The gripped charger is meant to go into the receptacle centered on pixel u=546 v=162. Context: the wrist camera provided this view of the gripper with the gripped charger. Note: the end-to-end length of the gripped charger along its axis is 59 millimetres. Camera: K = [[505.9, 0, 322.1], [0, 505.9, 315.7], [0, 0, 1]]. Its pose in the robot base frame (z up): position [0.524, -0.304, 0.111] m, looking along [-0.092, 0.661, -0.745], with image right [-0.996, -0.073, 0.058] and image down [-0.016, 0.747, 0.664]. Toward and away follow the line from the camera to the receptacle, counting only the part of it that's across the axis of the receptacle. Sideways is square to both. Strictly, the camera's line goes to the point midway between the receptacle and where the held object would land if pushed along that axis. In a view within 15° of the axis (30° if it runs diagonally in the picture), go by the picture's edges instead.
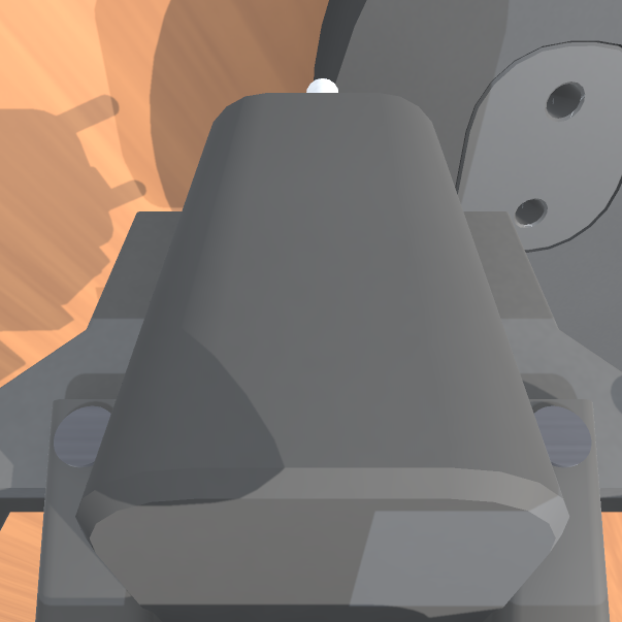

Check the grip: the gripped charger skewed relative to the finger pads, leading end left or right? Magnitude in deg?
0.0 degrees
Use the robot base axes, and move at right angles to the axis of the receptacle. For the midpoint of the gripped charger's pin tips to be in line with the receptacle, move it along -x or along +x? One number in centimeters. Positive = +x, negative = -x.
-3.71
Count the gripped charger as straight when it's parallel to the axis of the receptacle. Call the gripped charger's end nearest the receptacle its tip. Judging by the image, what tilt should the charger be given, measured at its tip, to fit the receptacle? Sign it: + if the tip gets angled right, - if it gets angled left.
-4.6°
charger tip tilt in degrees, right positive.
4.6
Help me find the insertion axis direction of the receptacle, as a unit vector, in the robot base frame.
[0.00, 0.00, -1.00]
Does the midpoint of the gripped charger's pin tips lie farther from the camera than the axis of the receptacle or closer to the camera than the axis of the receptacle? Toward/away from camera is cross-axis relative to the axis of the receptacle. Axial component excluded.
closer
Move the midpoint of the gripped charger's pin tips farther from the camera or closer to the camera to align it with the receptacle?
farther
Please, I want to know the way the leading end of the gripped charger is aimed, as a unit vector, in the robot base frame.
[-0.05, -0.06, -1.00]
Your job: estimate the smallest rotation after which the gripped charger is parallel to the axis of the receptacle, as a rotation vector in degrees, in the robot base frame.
[4, -3, 0]
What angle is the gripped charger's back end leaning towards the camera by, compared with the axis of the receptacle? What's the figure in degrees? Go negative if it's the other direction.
-1.0
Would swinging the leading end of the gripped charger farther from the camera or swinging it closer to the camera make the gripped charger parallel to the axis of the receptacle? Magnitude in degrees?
1.0 degrees farther
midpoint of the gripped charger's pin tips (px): (322, 159)
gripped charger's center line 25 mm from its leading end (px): (322, 268)
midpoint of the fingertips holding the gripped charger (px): (322, 243)
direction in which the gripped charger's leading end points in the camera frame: [0.00, -0.71, 0.71]
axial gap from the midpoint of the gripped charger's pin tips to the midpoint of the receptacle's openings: 0.53 cm
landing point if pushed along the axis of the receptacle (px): (320, 144)
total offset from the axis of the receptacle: 3.71 cm
